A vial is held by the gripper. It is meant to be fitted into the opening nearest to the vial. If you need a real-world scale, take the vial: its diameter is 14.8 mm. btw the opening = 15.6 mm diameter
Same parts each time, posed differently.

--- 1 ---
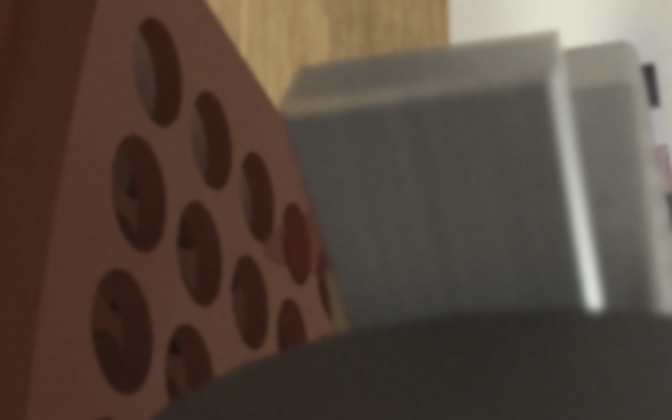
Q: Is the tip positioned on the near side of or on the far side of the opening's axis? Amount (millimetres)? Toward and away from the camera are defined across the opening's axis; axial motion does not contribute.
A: 0.0 mm

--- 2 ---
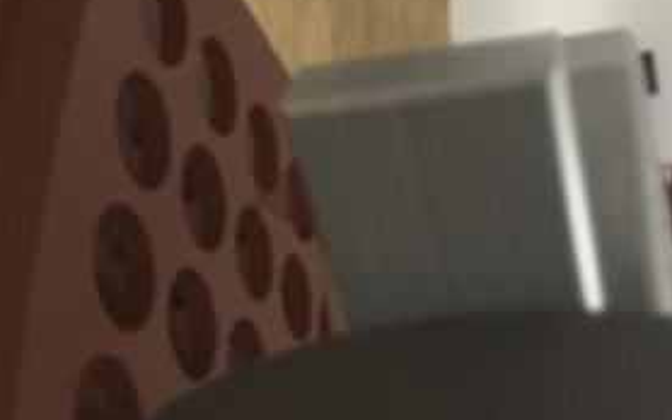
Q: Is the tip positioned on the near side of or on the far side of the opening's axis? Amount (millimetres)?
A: Near side, 0.1 mm

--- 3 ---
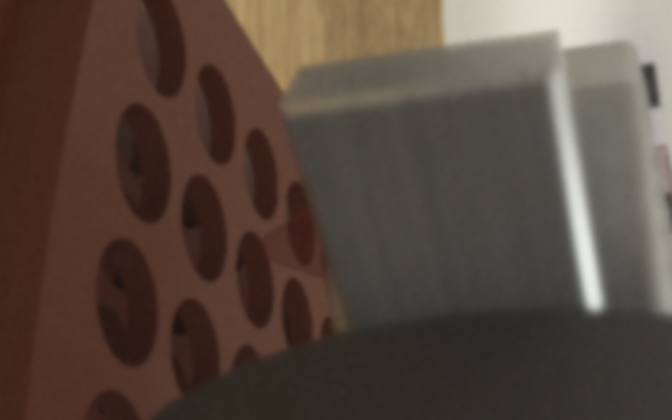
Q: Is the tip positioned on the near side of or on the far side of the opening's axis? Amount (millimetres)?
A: Far side, 2.2 mm

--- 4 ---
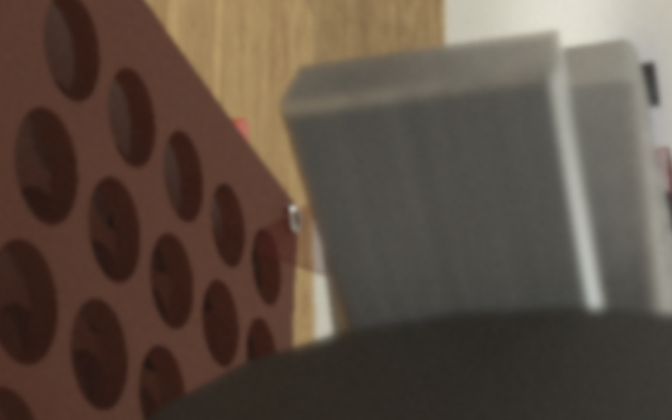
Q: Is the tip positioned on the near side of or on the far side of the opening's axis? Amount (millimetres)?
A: Far side, 2.9 mm

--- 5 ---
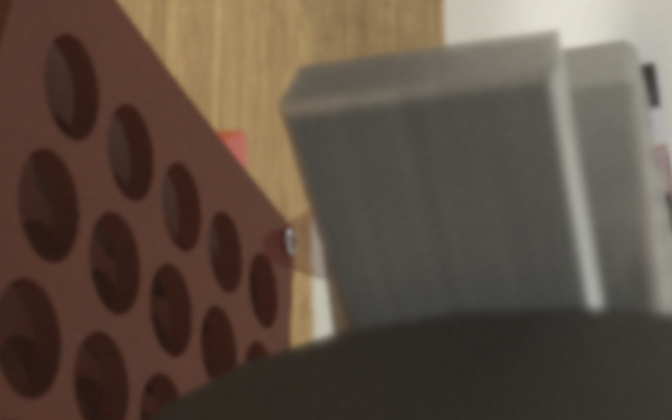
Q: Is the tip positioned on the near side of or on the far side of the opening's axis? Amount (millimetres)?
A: Far side, 0.2 mm

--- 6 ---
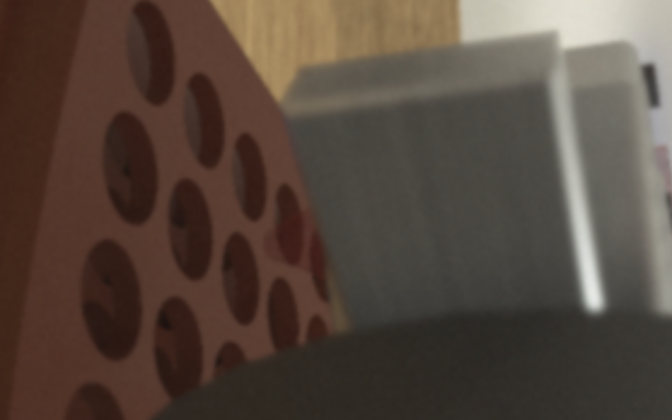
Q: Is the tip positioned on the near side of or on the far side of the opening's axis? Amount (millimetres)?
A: Near side, 3.4 mm

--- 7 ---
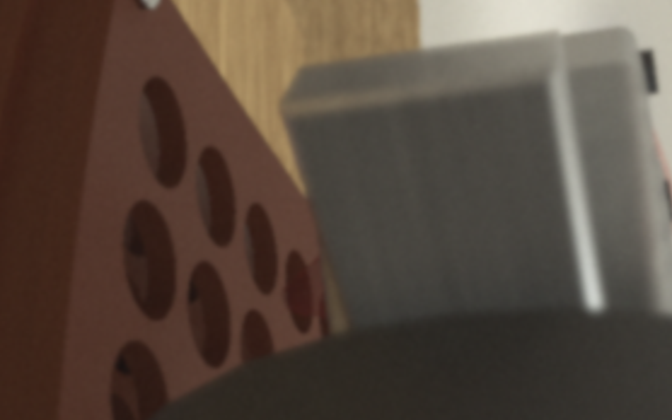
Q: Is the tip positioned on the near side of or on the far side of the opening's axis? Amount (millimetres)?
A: Far side, 4.9 mm

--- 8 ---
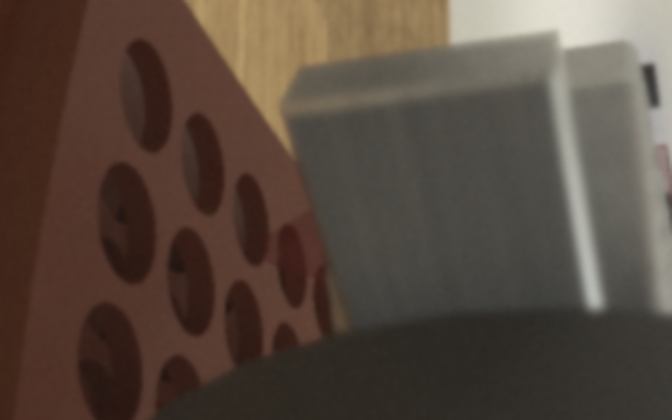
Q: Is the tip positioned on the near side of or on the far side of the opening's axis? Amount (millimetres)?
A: Far side, 4.1 mm
